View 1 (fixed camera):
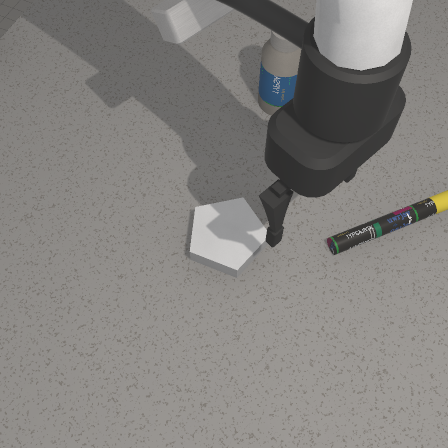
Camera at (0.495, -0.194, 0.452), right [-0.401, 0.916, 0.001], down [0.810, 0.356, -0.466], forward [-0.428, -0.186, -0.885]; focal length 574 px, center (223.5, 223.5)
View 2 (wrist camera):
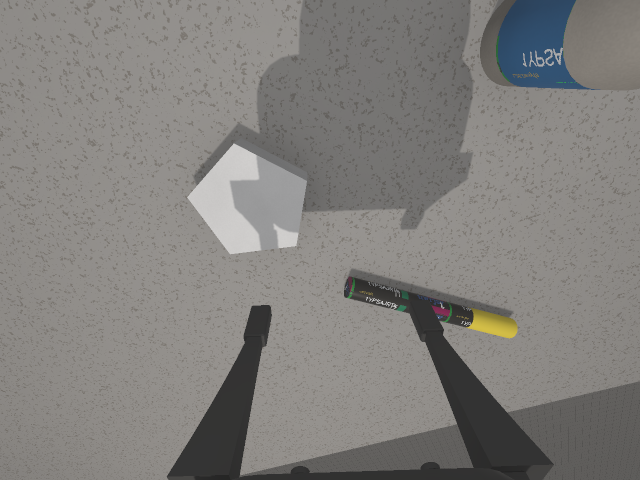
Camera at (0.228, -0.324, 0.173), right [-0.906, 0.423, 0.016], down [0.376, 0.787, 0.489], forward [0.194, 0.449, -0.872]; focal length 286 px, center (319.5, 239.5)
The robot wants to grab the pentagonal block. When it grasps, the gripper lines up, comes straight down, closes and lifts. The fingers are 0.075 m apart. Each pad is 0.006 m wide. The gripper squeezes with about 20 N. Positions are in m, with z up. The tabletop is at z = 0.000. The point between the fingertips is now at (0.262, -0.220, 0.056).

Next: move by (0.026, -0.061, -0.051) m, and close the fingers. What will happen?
It's held firmly, and lifts cleanly.
